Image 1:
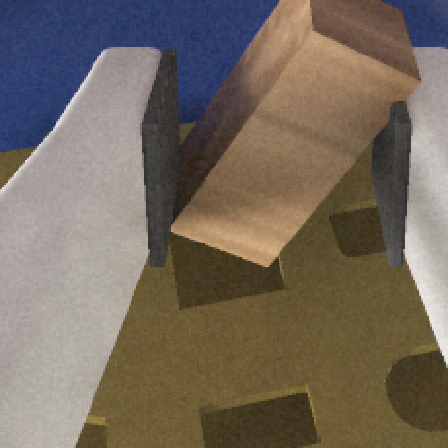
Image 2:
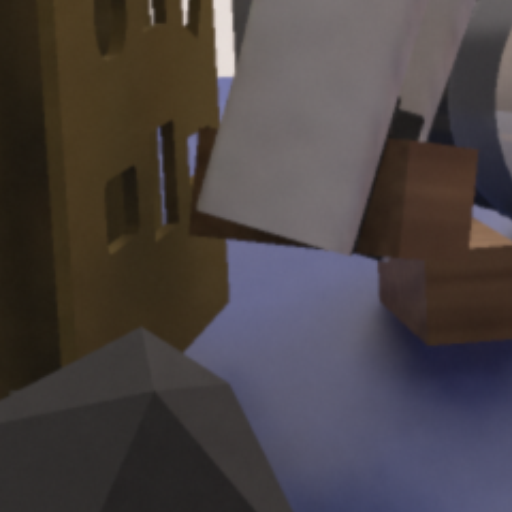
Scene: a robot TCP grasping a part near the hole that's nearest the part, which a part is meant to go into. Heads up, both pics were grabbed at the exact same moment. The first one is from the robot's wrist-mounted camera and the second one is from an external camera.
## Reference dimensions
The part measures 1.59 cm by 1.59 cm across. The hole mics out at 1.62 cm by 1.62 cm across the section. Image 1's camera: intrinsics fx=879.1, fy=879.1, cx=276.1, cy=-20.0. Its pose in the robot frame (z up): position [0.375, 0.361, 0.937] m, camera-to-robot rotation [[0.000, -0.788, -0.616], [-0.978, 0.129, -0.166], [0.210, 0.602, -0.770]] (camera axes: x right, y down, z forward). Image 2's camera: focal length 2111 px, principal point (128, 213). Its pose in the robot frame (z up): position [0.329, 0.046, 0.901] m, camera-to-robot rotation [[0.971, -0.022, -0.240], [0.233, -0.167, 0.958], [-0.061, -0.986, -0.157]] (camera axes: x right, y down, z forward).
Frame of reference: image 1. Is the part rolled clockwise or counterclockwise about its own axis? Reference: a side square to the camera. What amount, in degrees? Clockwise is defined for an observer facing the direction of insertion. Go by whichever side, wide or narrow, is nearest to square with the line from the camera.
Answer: counterclockwise, 25°
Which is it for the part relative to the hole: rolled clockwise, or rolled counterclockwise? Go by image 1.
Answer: clockwise
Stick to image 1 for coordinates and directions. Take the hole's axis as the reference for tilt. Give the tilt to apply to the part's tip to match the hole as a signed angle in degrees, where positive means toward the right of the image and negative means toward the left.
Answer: +31°
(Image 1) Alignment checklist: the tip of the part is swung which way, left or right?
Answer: left
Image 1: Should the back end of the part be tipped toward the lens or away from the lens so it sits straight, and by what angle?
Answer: Toward the lens, 4°
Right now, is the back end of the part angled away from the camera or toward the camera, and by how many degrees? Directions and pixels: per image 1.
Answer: Away from the camera, 4 degrees
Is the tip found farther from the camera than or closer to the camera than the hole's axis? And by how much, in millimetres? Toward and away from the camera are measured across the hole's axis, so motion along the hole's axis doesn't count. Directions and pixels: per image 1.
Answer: farther, 1 mm
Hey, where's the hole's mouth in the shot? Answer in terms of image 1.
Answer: (225, 252)
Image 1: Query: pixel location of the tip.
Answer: (220, 207)
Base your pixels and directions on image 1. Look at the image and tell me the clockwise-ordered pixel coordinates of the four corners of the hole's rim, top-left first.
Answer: (166, 219), (266, 202), (287, 288), (179, 309)
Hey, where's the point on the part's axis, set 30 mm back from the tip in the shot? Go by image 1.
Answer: (326, 66)
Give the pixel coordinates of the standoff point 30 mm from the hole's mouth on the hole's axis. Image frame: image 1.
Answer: (217, 119)
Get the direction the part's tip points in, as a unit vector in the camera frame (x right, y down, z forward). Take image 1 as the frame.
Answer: [-0.50, 0.75, 0.44]
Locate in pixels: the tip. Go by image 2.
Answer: (229, 185)
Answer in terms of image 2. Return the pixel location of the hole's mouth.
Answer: (164, 179)
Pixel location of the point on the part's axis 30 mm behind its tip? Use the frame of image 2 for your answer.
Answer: (389, 198)
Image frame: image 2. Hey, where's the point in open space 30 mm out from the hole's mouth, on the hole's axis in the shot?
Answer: (363, 174)
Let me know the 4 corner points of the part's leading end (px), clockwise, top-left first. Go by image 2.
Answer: (198, 127), (268, 136), (258, 240), (188, 235)
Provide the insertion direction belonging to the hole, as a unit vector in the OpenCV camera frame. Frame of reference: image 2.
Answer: [-0.97, 0.02, 0.24]
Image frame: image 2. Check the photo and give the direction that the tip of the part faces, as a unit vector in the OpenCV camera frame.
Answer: [-0.71, -0.07, 0.70]
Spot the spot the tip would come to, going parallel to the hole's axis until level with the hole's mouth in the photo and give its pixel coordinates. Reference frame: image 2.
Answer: (165, 186)
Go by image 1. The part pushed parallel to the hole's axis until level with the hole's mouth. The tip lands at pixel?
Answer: (222, 246)
